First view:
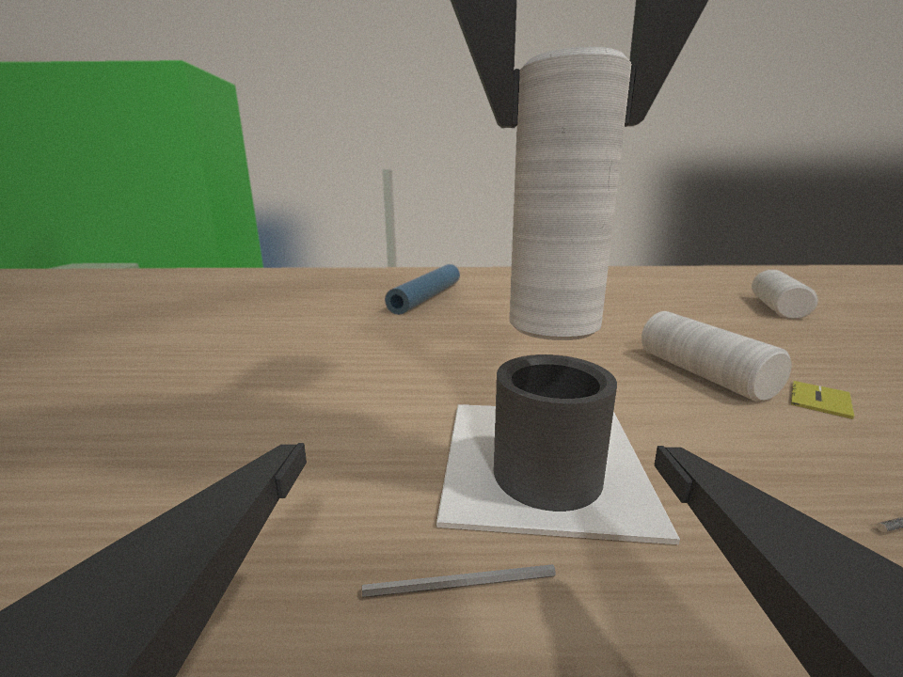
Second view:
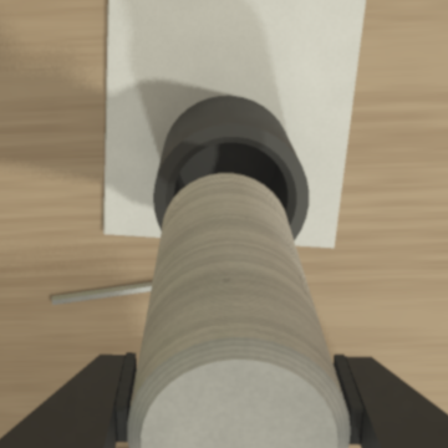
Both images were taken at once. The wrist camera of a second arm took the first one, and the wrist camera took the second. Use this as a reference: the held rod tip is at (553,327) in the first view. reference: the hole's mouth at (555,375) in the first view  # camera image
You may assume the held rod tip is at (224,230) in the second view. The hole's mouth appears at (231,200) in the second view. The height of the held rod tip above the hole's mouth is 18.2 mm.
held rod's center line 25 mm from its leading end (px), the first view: (559,251)
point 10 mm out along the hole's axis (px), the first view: (557,349)
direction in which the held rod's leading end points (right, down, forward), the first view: [0.01, 0.94, 0.33]
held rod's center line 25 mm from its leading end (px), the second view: (227,276)
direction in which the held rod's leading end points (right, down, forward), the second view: [0.02, -0.30, 0.95]
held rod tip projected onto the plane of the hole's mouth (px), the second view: (223,205)
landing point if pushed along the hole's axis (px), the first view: (549,377)
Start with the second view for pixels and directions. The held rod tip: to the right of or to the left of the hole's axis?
left
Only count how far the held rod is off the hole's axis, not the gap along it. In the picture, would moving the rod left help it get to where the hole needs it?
No
